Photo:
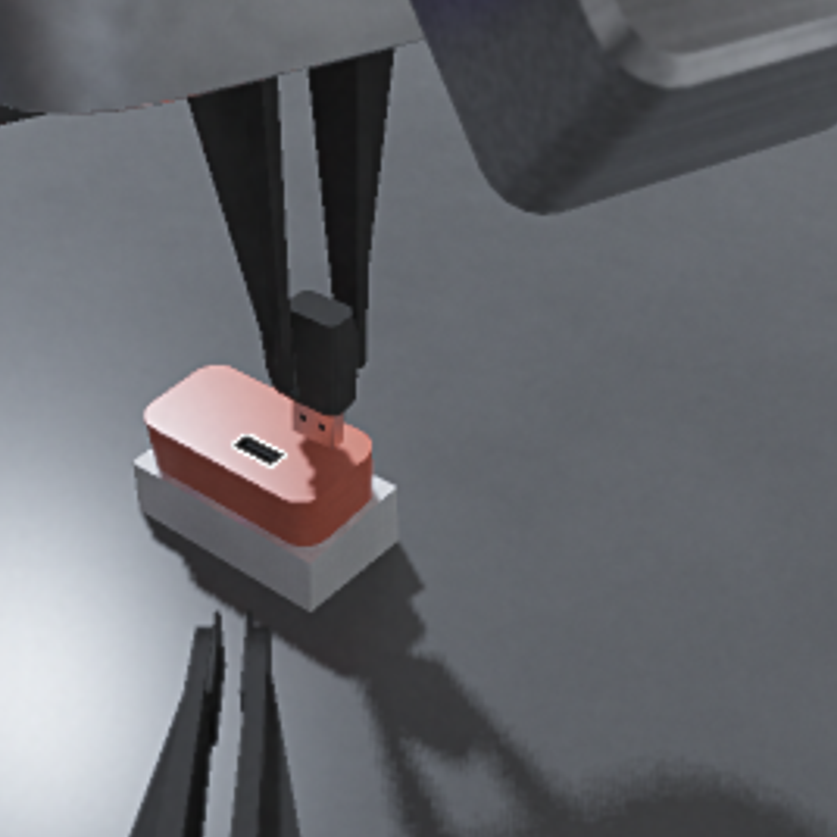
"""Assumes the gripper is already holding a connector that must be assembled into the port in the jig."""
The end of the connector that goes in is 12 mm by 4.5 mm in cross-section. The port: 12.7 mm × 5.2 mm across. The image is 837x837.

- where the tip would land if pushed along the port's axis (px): x=318, y=442
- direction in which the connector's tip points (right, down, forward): [-0.02, 0.65, 0.76]
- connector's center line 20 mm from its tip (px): x=318, y=368
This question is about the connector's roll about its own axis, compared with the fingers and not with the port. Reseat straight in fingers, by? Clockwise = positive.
+27°
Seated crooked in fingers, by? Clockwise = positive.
-27°
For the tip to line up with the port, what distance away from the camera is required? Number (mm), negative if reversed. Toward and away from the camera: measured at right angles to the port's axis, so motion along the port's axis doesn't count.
-1
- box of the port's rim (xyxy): [231, 434, 285, 466]
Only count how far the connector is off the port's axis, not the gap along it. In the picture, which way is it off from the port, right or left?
right
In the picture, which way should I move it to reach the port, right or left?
left
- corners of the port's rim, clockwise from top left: x=231, y=445, x=246, y=434, x=285, y=454, x=271, y=466
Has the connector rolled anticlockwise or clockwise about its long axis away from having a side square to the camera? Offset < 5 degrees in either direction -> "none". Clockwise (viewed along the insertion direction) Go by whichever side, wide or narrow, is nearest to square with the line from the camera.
clockwise
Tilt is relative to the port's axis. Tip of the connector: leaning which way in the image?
Left
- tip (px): x=317, y=435
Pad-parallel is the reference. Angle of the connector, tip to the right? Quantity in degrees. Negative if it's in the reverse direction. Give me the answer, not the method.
-1
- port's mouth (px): x=258, y=450
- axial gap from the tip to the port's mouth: 2 mm
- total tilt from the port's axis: 4 degrees
